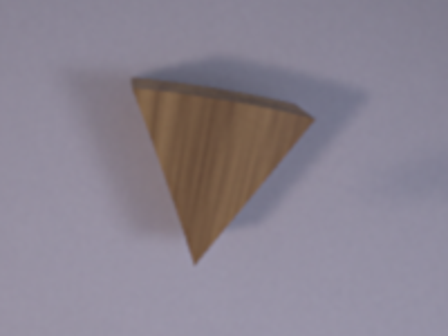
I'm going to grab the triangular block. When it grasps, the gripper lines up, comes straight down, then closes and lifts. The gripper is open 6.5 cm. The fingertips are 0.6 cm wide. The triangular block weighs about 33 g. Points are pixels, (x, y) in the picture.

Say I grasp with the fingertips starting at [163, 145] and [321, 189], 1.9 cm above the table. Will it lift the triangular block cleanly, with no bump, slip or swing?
No
